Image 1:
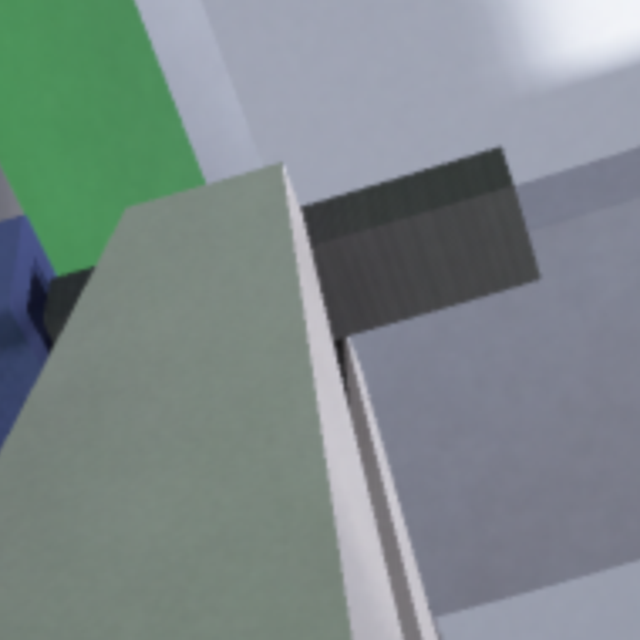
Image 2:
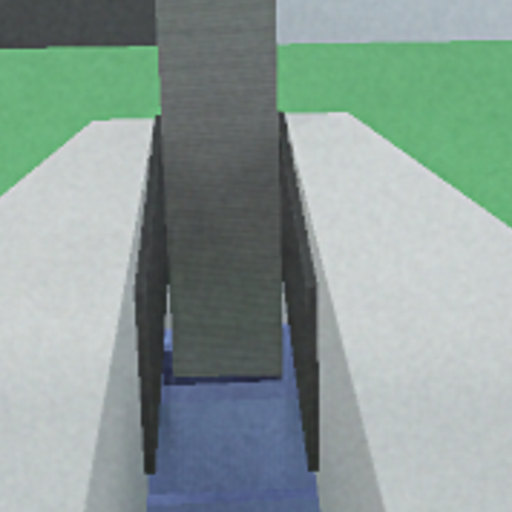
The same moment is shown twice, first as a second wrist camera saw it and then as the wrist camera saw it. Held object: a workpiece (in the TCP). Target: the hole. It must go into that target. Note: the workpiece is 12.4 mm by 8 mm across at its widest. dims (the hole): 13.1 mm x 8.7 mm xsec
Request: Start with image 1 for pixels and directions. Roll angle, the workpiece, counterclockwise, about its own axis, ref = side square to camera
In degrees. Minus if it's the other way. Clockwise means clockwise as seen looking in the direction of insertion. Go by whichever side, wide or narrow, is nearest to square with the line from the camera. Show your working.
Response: Across its tip, its midline runs from [46, 299] to [89, 384]
Square to the camera, that would run from [53, 288] to [83, 396]
So it's rolled about 34° counterclockwise
So: 34
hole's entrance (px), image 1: [55, 331]
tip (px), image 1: [68, 342]
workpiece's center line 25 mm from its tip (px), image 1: [285, 282]
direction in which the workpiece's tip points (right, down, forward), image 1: [-0.95, 0.30, 0.13]
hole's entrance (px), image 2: [218, 362]
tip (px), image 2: [227, 358]
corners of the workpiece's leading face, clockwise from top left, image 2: [175, 342], [279, 340], [283, 374], [173, 376]
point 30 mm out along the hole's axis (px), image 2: [209, 118]
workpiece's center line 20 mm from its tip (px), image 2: [222, 197]
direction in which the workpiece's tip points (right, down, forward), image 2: [0.05, 0.96, 0.29]
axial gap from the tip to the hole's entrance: 1.1 mm
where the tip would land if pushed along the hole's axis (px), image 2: [228, 367]
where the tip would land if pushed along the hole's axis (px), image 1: [58, 345]
